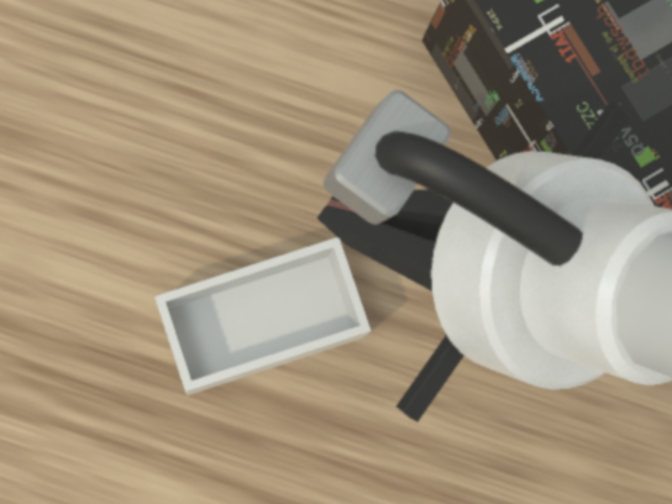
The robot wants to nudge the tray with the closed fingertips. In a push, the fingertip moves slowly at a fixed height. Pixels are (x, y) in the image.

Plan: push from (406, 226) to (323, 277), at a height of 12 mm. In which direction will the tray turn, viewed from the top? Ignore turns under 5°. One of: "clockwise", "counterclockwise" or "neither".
neither
